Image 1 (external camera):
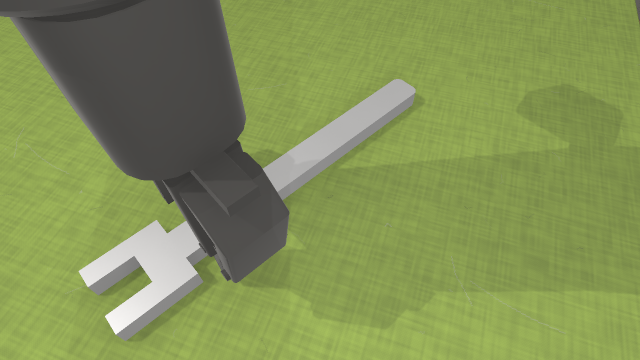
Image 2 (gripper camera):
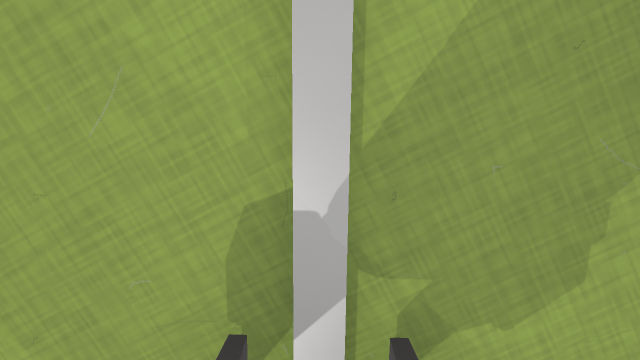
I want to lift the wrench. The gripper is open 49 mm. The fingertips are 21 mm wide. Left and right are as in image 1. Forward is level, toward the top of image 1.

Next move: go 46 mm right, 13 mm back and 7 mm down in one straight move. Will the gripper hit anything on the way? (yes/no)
yes
